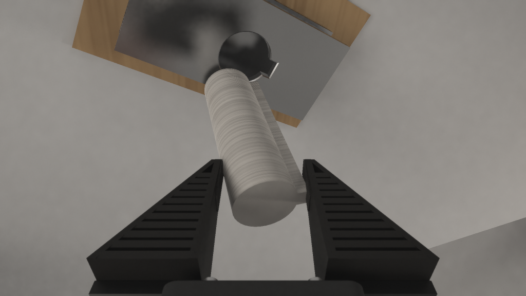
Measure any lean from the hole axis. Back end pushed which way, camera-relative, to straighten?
Toward the camera.
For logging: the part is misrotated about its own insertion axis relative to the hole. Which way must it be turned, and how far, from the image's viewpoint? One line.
clockwise 29 degrees
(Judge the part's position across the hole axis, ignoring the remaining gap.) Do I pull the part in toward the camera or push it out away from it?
Pull it in toward the camera, 14.7 mm.
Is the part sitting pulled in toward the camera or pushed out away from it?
Pushed out away from the camera, 14.7 mm.
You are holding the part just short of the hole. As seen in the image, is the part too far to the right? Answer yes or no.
No
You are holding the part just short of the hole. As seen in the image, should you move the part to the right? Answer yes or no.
Yes
